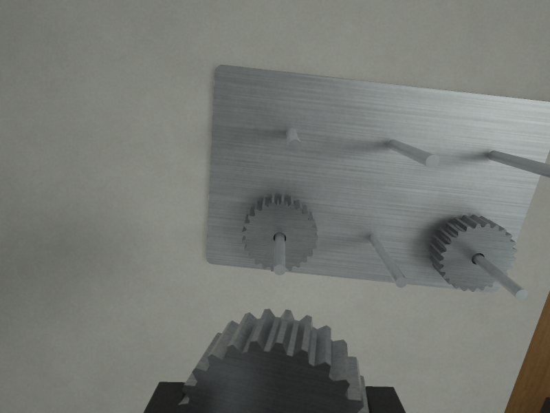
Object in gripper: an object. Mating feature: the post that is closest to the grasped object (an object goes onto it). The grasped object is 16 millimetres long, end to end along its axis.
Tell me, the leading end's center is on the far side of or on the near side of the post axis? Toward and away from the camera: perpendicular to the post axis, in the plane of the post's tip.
near side

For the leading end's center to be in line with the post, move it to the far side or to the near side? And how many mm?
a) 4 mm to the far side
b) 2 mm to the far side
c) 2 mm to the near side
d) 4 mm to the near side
a

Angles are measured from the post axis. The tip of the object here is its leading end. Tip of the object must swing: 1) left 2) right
1

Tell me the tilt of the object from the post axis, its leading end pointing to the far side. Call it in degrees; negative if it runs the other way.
+9

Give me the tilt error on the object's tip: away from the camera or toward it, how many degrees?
Away from the camera, 9°
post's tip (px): (279, 270)
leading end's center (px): (280, 386)
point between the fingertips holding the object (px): (275, 402)
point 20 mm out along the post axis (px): (279, 292)
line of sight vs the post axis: 29 degrees
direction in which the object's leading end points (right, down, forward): [0.17, -0.15, 0.97]
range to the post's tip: 16.9 cm
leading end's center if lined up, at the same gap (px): (278, 398)
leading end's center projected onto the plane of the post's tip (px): (280, 262)
